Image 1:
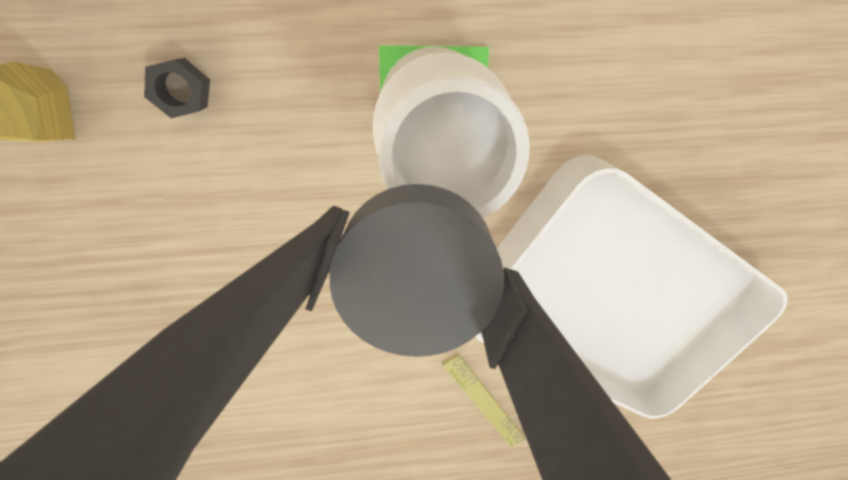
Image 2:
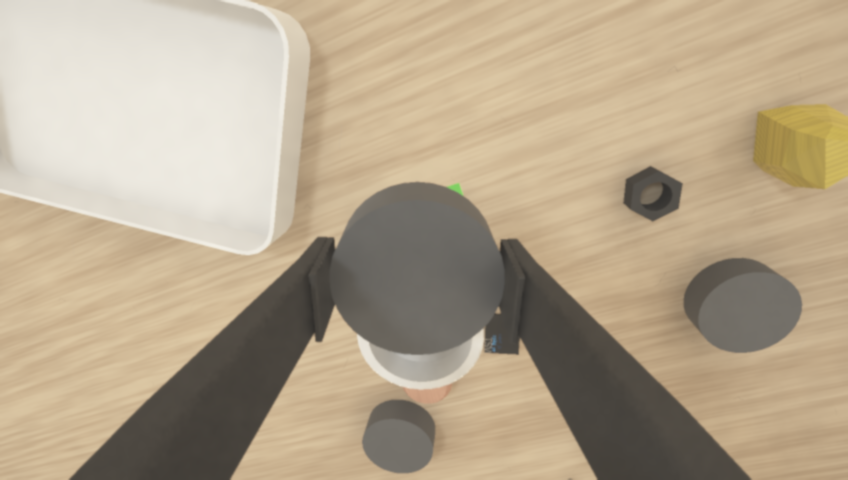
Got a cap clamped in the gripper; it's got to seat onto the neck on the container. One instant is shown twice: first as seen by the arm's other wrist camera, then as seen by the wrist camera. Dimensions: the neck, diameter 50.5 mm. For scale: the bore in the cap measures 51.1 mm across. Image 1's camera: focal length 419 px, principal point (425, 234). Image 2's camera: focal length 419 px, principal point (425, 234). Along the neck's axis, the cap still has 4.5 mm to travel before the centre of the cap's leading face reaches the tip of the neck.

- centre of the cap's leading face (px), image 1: (417, 257)
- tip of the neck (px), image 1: (454, 157)
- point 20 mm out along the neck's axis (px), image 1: (462, 176)
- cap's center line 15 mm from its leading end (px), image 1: (417, 277)
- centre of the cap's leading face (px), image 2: (417, 255)
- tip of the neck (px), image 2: (419, 338)
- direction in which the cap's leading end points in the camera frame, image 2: [-0.01, -0.38, 0.93]
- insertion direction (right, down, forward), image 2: [0.04, -0.33, 0.94]
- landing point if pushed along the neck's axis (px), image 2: (418, 251)
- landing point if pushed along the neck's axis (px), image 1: (416, 251)
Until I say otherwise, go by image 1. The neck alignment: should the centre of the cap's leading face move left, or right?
right
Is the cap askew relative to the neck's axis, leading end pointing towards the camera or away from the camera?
away
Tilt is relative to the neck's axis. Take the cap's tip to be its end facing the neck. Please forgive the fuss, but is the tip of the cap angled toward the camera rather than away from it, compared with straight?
No
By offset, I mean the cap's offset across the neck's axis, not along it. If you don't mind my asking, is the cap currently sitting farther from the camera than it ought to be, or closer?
farther
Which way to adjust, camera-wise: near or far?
Near.
